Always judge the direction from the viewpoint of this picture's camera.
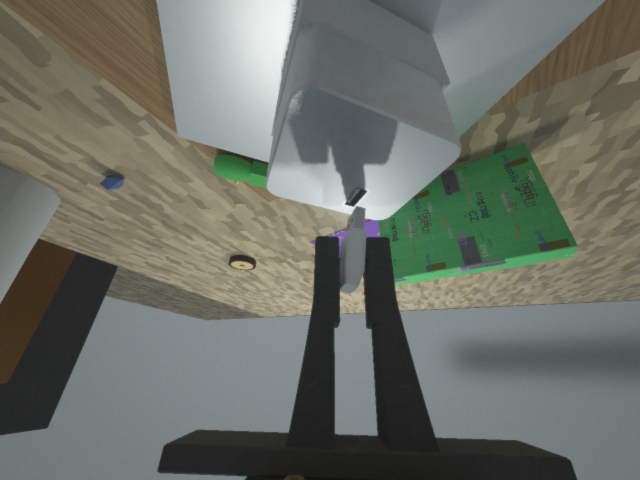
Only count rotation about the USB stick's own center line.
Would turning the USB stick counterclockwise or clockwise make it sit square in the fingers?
Counterclockwise

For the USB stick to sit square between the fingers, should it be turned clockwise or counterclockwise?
Counterclockwise
